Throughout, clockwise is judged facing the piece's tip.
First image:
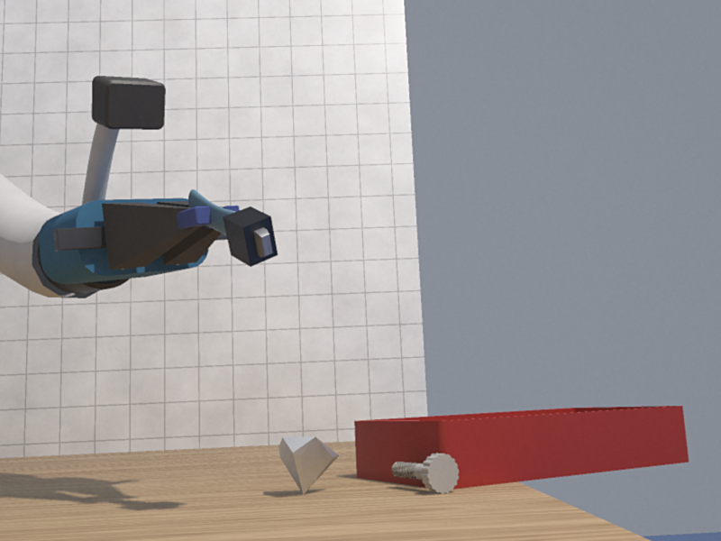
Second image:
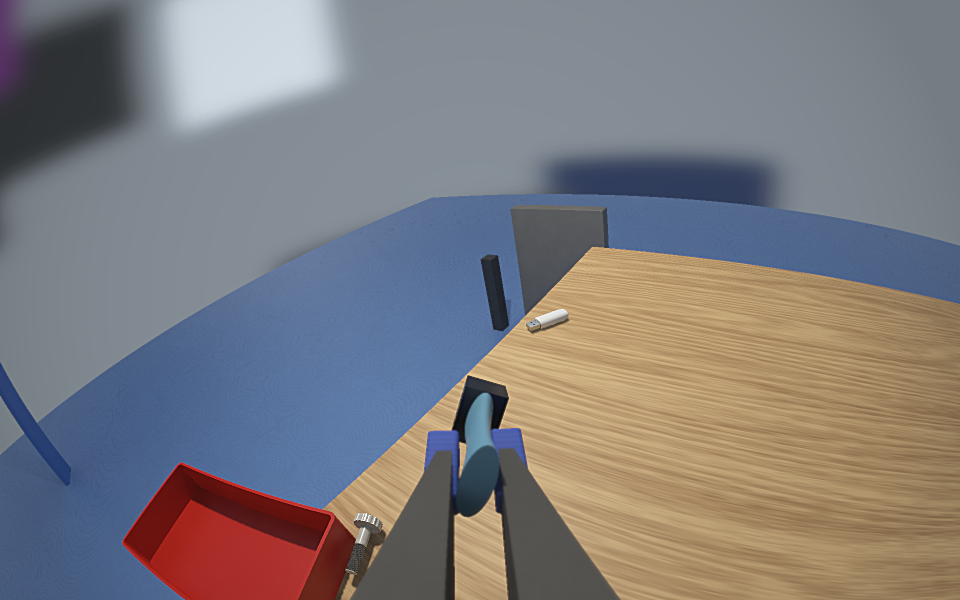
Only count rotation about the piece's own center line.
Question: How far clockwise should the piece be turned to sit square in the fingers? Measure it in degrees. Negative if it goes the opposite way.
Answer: 18.3

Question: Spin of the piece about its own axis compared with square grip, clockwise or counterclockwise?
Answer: counterclockwise

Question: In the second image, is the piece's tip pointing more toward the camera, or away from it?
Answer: away
